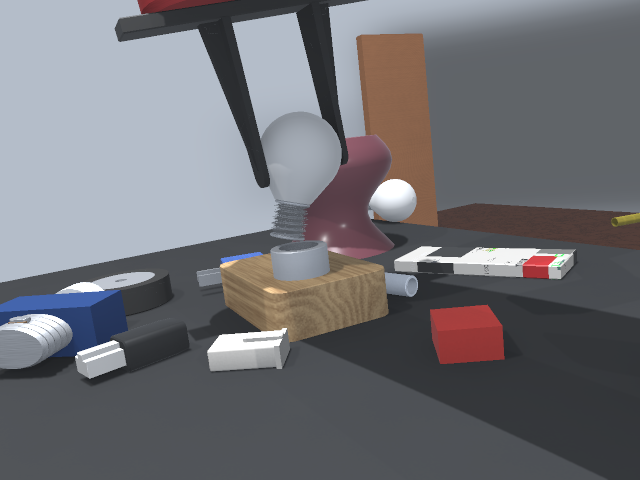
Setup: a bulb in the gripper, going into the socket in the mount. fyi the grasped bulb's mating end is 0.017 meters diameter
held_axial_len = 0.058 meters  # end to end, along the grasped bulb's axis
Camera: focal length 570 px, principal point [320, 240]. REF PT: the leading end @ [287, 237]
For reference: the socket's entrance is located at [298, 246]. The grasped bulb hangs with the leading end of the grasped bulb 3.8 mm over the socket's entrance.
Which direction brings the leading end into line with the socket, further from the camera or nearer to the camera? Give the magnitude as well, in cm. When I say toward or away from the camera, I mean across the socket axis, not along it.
Hard to tell from this view: somewhere between 1.10 cm nearer and 0.00 cm. A closer look or another angle would help.

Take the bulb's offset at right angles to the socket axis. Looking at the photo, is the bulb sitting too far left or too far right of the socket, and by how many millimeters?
Too far left, 4.8 mm

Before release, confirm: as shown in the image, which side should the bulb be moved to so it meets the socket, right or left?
Right

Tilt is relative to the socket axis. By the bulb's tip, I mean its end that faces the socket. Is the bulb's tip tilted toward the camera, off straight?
Yes.
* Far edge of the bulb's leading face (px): [286, 236]
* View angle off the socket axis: 79°
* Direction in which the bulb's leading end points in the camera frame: [-0.16, 0.99, 0.07]
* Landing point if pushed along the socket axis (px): [288, 245]
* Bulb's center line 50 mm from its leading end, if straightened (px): [273, 129]
